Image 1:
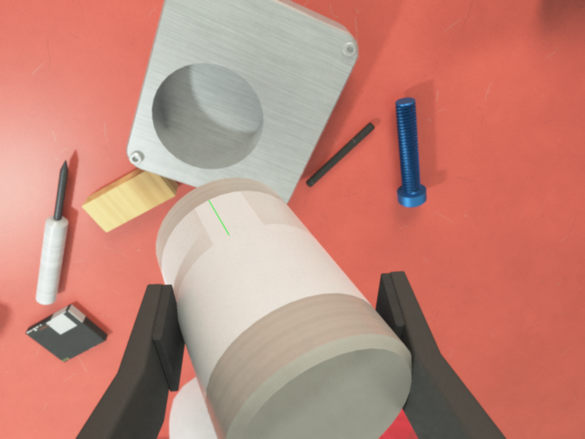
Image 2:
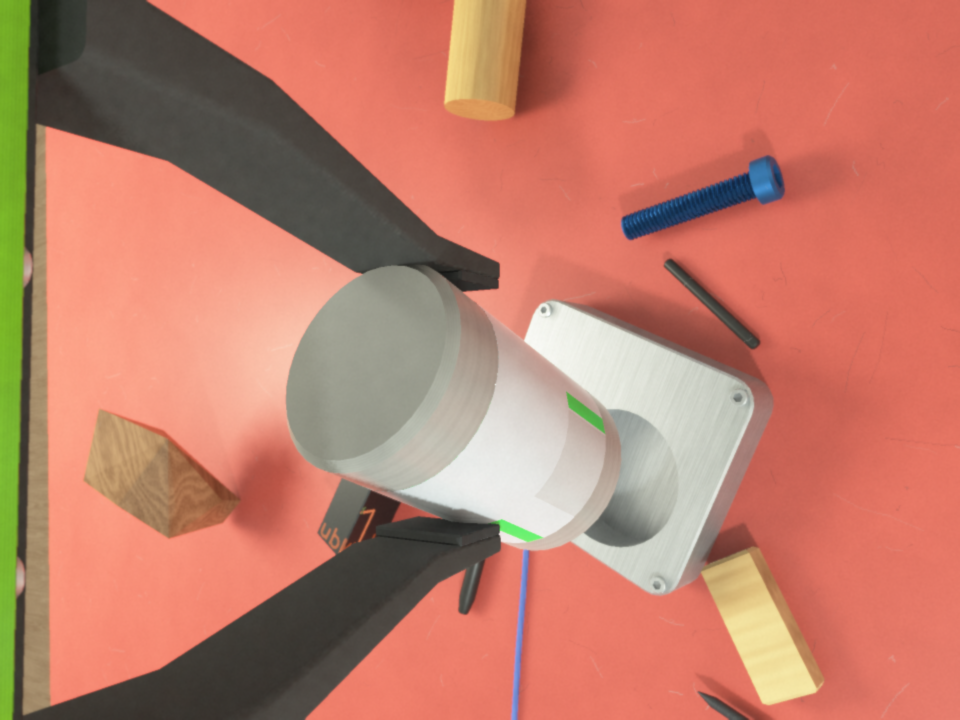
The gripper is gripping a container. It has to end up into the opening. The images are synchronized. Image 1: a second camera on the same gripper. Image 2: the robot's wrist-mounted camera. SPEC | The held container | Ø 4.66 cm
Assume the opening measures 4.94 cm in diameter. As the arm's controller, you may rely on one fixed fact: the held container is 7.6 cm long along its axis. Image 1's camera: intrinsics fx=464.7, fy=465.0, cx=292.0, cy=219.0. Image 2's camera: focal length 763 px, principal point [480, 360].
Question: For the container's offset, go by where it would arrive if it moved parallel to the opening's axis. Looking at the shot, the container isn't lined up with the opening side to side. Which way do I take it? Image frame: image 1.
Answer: Left
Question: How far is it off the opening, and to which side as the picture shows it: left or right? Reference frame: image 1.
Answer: 14 mm to the right
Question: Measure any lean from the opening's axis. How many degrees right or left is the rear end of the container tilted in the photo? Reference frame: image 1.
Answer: 21° right.
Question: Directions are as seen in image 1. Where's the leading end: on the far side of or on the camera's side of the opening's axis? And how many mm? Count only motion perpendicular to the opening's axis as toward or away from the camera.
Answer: far side, 13 mm
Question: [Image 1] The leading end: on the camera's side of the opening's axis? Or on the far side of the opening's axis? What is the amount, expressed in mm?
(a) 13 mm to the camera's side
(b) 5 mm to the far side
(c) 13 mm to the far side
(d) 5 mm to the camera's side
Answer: c
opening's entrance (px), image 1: [208, 119]
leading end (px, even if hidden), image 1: [224, 236]
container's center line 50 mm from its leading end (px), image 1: [282, 338]
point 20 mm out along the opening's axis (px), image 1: [203, 136]
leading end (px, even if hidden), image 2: [546, 466]
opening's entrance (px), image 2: [613, 477]
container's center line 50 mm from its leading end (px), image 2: [437, 403]
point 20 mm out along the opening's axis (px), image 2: [585, 482]
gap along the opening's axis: 70 mm
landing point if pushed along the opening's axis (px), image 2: [655, 451]
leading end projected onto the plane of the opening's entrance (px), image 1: [234, 152]
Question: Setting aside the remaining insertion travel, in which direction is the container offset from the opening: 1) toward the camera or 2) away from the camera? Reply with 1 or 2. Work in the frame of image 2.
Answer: 1
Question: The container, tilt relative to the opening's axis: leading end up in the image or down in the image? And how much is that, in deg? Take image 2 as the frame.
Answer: down, 20°
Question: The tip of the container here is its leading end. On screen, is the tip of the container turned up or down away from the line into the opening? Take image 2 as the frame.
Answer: down
